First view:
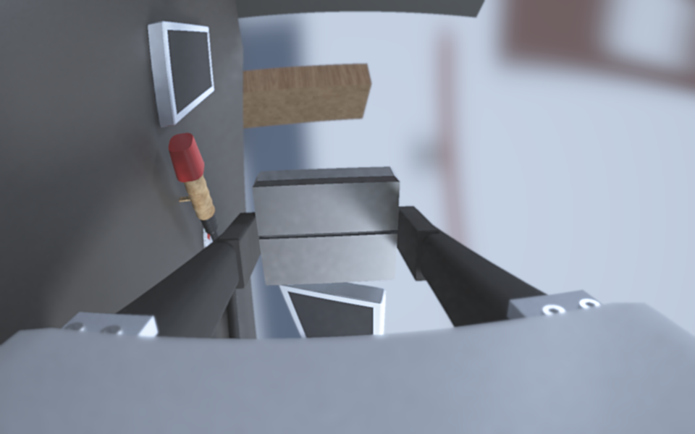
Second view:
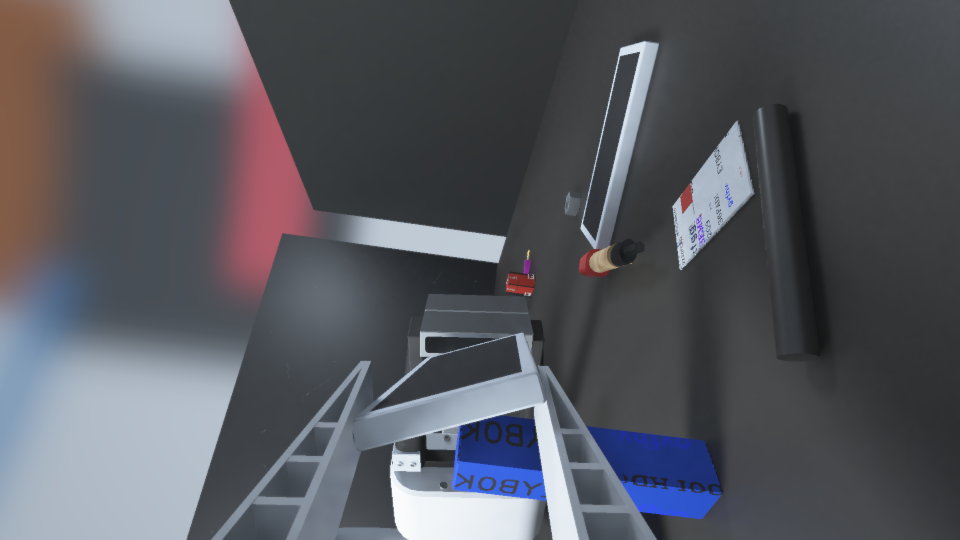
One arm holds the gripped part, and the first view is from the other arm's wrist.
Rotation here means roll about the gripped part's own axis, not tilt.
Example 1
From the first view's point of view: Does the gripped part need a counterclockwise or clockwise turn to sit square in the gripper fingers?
Counterclockwise

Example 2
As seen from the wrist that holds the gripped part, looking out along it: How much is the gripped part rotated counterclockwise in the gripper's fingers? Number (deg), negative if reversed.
+17

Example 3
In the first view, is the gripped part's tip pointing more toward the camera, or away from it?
Toward
